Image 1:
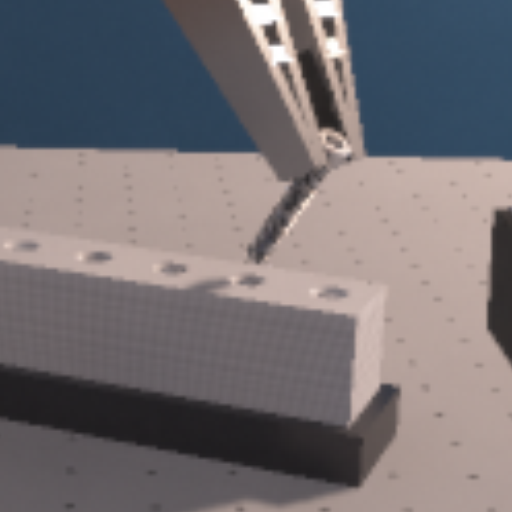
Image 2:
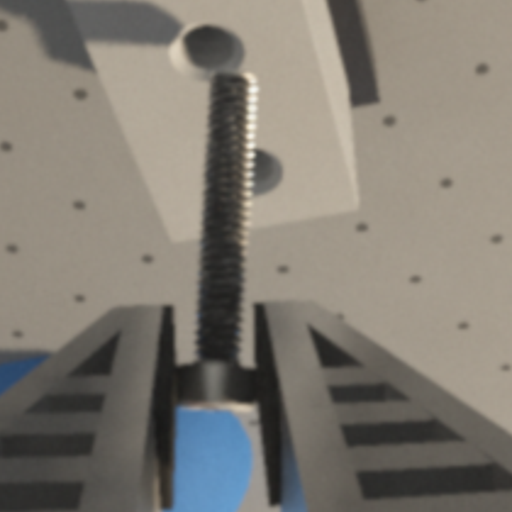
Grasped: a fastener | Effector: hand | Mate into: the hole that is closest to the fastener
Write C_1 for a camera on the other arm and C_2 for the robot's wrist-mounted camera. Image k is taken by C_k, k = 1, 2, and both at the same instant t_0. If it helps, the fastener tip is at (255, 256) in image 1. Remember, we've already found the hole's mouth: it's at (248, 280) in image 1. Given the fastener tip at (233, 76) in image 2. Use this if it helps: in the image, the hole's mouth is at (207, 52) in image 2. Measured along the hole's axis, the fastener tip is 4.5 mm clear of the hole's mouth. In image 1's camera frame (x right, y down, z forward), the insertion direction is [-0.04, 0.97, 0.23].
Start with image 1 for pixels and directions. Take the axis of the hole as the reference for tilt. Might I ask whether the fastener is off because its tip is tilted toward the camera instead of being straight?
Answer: No
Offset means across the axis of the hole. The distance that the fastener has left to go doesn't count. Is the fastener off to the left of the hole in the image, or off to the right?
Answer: It's off to the right.
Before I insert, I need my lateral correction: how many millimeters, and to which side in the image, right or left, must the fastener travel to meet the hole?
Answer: 1.2 mm, left
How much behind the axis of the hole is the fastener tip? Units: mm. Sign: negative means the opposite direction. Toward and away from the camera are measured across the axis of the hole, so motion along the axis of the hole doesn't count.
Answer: 2.6
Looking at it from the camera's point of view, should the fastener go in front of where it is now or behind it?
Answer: front
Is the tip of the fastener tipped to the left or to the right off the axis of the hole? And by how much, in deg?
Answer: 26° left
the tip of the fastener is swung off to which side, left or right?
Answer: left
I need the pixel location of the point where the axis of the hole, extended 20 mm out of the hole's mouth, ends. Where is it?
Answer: (253, 187)
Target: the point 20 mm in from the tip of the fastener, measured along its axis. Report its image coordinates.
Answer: (301, 189)
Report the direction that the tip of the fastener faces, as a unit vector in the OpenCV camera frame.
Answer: [-0.44, 0.71, 0.54]
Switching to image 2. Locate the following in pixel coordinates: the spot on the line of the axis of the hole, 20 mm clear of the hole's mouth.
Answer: (199, 184)
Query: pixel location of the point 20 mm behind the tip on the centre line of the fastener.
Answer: (222, 271)
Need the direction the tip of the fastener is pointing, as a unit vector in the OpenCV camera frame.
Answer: [0.04, -0.98, 0.17]
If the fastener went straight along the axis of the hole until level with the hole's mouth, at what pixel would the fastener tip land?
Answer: (234, 50)
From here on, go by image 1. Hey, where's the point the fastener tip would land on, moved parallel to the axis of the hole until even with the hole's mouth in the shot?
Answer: (254, 276)
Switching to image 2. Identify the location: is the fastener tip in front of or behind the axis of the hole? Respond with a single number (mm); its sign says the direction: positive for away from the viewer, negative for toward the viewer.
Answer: -0.5
